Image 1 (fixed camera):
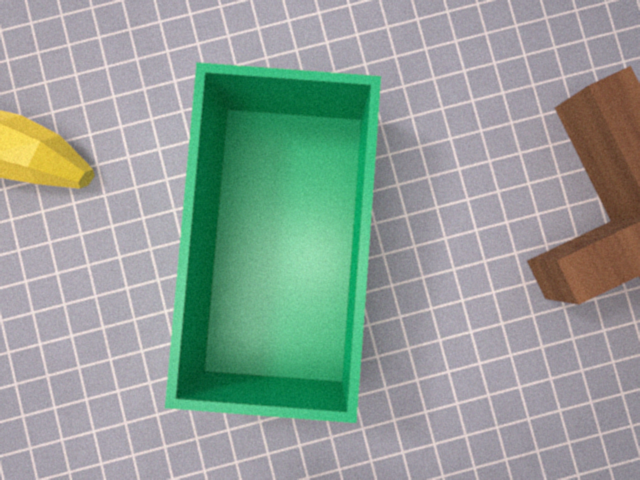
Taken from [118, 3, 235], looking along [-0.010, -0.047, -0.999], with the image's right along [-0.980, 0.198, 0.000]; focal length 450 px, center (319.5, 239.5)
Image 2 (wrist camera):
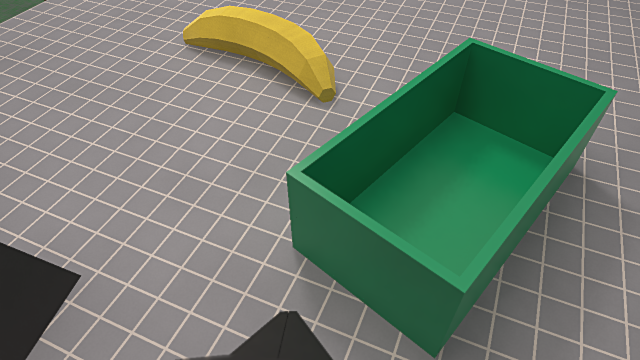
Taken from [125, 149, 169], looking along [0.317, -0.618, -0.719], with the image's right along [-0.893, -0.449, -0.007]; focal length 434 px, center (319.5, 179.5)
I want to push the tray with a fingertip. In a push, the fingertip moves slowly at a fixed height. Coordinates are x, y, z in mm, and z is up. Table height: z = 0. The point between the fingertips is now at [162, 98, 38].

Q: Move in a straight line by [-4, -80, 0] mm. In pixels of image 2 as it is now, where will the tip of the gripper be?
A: [389, 170]

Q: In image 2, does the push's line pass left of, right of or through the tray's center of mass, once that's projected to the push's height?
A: Left of it

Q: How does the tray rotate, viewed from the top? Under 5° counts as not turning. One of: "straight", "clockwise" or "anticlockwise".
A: clockwise

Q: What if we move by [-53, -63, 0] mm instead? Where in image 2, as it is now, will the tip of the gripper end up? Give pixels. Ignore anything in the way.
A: [499, 241]

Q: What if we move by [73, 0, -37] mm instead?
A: [147, 292]

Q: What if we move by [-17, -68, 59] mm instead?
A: [435, 70]

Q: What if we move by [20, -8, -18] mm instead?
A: [256, 307]

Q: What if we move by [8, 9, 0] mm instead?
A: [252, 338]

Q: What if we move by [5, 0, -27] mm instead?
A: [281, 352]

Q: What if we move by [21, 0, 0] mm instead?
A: [233, 297]

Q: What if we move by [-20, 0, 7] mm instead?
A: [347, 342]
